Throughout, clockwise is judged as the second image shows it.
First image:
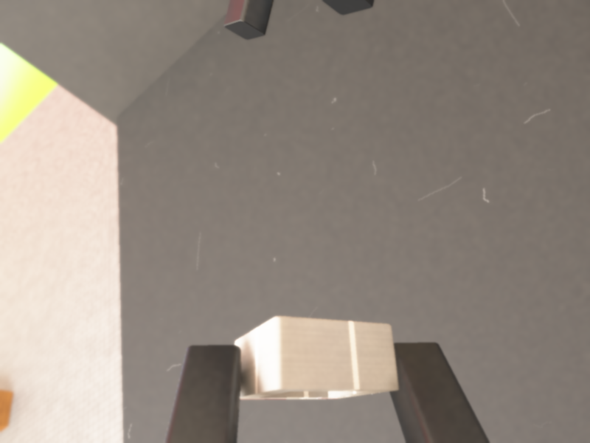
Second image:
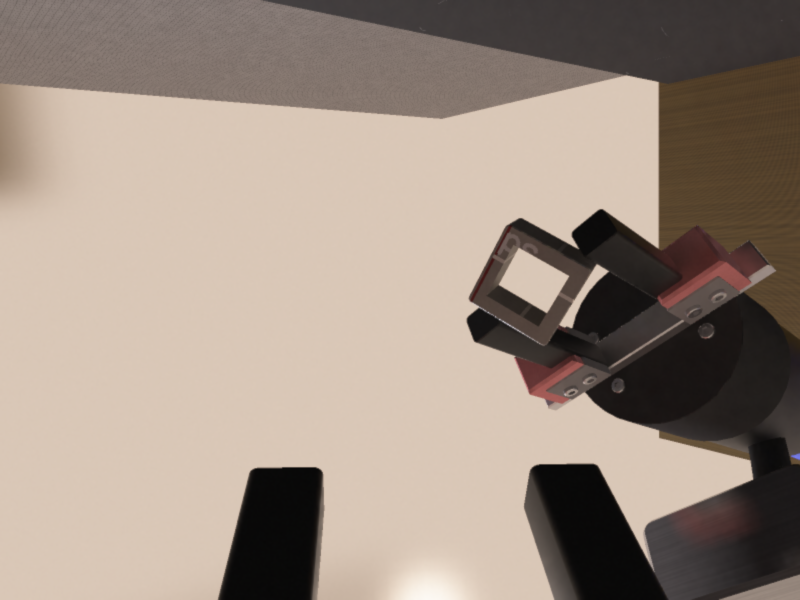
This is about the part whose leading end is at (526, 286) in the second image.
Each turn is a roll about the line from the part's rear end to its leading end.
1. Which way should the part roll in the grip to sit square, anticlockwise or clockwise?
Clockwise
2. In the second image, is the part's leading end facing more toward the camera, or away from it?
Toward
